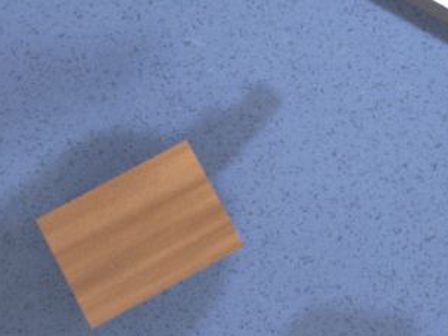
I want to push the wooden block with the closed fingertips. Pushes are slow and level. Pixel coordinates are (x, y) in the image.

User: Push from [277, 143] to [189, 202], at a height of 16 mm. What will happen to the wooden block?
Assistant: It slides along with almost no turn.
